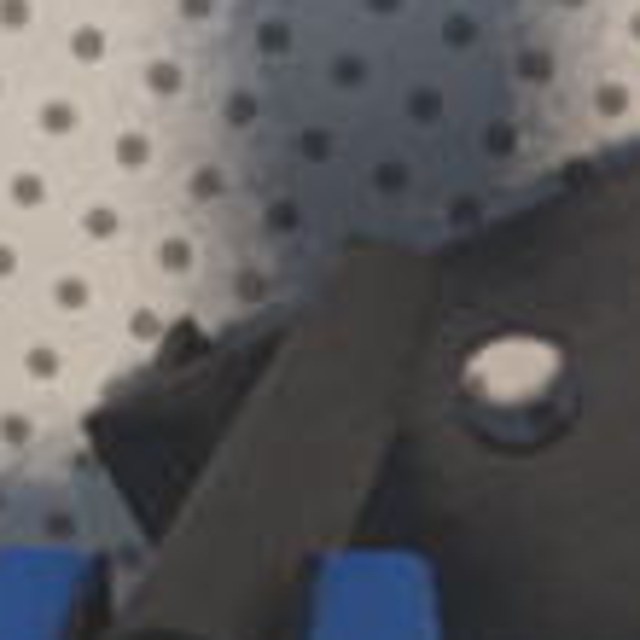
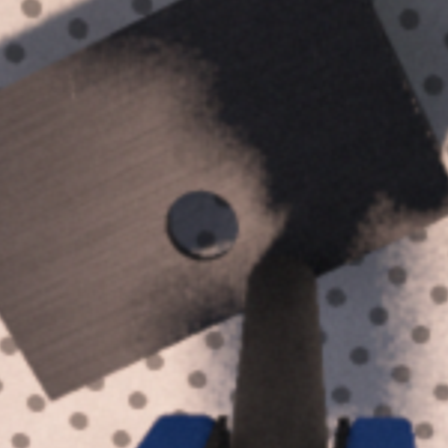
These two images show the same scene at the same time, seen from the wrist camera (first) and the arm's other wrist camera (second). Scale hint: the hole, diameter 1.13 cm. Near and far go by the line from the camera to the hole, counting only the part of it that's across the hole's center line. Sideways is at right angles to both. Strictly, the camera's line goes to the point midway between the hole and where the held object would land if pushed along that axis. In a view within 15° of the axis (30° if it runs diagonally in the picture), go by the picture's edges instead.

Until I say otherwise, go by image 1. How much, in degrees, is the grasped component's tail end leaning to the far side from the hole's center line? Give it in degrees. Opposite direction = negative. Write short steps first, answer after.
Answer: Leading end at (384,298)
50 mm back along its center line: (272,512)
If it were straight, that would be at (352,518)
The difference has a component of 0.5 px to the near side
At about 13.23 px/mm, that's 0.5 / 13.23 = 0.0 mm
Its tail end leans asin(0.0 / 50) = 0° that way
Answer: 0
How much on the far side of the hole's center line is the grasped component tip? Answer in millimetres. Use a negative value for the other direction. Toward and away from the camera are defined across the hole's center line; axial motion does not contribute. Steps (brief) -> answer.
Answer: Image 1: leading end at (384,298), hole at (519,398)
Image 2: leading end at (282,288), hole at (201,226)
Let g be the gap along the axis, d the offset away from image 1's camera, and s the offset to the right in image 1
s ≈ -12.6 mm
In image 1 it looks -9.4 mm out along the axis: 0.35 g + 0.93 d + 0.08 s = -9.4
In image 2 it looks 0.5 mm out along the axis: 0.29 g - 0.78 d + 0.55 s = 0.5
Solving: g = 0.7 mm, d = -9.3 mm
Answer: -9.3
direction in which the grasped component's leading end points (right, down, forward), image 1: [0.11, -0.32, 0.94]
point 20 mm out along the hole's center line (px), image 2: (177,259)
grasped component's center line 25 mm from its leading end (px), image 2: (281,339)
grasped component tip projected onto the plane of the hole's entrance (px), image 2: (282,287)
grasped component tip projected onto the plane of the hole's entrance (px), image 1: (384,295)
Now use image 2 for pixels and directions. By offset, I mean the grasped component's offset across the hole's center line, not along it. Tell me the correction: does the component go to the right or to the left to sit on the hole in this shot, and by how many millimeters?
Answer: To the left, 15.4 millimeters
